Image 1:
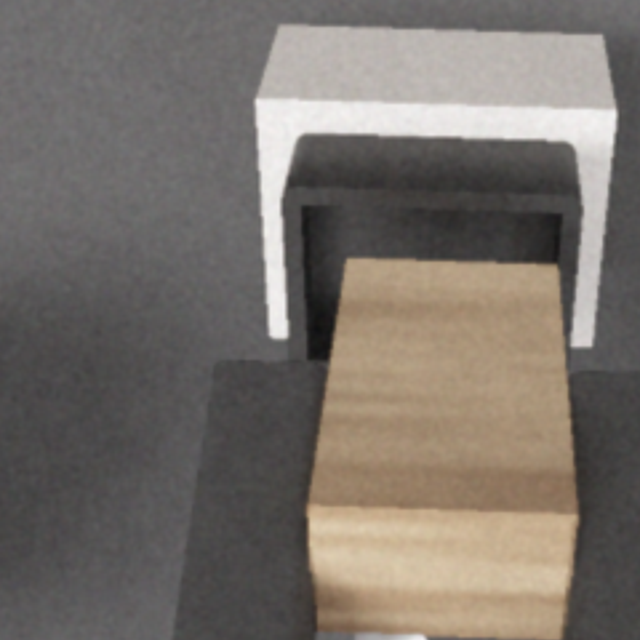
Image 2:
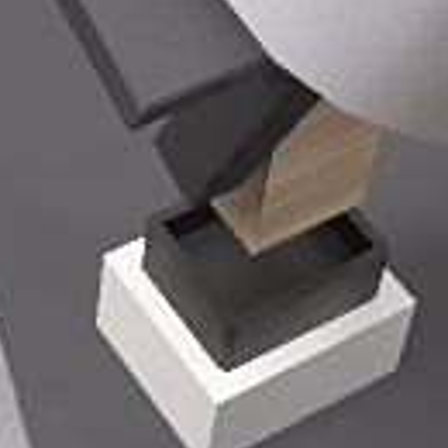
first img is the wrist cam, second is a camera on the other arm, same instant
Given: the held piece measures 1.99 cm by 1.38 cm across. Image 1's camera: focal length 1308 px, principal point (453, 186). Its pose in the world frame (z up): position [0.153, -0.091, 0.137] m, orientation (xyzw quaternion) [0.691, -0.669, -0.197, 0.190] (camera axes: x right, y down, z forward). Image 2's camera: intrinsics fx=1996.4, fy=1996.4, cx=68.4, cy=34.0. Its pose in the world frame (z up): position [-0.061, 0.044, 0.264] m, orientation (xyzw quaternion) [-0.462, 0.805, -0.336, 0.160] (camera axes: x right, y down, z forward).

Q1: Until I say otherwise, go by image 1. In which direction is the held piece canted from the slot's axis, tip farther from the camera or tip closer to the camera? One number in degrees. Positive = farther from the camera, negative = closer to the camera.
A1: 0.0
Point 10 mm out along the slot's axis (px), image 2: (276, 192)
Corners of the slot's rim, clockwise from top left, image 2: (160, 222), (299, 159), (376, 247), (235, 316)
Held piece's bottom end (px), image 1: (450, 317)

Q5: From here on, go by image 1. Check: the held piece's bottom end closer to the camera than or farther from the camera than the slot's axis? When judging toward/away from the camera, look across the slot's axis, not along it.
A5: Closer

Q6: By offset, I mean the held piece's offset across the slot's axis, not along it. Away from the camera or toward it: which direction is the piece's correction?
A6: Away from the camera.
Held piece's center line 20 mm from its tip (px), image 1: (445, 462)
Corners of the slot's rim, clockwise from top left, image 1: (300, 204), (562, 213), (549, 368), (307, 360)
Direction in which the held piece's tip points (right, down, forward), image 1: [0.02, -0.53, 0.85]
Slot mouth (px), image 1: (430, 289)

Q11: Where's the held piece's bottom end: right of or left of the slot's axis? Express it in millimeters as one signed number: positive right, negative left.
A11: 2.1

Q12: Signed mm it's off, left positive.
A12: -2.1 mm

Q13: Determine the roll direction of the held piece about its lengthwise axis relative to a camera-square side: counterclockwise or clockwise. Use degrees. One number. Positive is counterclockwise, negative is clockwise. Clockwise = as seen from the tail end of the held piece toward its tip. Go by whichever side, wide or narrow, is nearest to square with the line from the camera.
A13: 0.3
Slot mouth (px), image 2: (268, 235)
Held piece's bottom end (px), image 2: (280, 197)
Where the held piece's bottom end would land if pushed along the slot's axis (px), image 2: (275, 223)
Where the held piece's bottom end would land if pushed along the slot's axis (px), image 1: (451, 280)

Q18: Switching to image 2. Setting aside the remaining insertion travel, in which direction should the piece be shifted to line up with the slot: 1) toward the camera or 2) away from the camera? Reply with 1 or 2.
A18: 1

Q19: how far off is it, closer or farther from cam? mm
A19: farther, 2.4 mm
